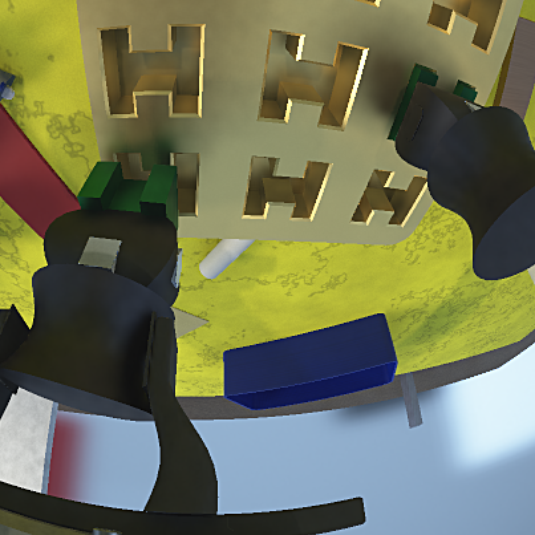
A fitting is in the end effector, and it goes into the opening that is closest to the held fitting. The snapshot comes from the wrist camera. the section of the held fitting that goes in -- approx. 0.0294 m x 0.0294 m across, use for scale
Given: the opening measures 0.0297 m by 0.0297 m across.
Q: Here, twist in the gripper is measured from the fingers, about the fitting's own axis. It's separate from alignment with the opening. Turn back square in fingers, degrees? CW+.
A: -2°

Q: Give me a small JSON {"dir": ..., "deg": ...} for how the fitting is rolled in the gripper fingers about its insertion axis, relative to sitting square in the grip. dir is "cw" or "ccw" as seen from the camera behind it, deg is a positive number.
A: {"dir": "cw", "deg": 2}

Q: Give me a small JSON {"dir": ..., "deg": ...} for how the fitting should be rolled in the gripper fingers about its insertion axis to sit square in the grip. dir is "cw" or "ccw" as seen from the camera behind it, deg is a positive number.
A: {"dir": "ccw", "deg": 2}

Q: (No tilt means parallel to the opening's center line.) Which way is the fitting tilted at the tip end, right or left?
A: Right

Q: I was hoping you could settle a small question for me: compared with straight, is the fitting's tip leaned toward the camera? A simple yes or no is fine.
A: Yes

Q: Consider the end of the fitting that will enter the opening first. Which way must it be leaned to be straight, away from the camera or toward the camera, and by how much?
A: Away from the camera, 2°

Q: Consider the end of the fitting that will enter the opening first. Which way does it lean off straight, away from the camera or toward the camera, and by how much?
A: Toward the camera, 2°

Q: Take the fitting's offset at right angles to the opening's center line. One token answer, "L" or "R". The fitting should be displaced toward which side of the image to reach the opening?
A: R
